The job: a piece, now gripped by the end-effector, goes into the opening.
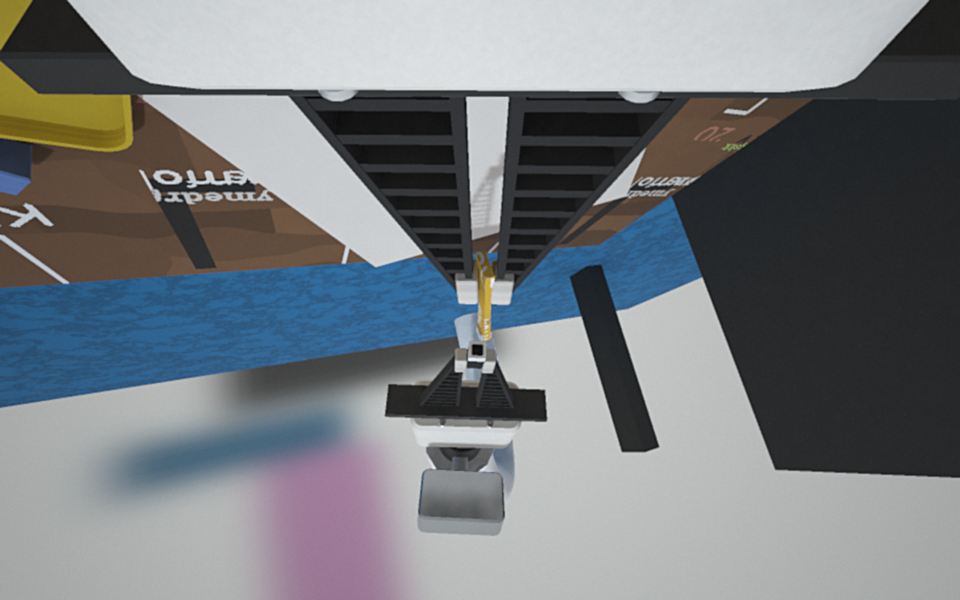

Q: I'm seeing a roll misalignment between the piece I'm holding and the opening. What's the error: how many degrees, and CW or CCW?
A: 19° CCW
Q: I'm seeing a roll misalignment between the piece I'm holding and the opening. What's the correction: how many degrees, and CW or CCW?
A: 19° CW
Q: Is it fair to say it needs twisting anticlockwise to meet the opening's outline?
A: No
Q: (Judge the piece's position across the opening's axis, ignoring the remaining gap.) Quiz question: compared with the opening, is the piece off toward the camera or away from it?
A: Toward it
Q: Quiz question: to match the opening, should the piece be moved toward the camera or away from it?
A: Away from it
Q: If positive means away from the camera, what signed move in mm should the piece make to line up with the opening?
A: +3.7 mm
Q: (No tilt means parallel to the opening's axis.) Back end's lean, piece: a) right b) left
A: b
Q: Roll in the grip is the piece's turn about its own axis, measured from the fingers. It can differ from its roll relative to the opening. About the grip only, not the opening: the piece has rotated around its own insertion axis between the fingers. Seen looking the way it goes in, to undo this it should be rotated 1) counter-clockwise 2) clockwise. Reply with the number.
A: 2
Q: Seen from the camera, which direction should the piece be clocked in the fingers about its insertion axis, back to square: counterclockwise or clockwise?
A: clockwise
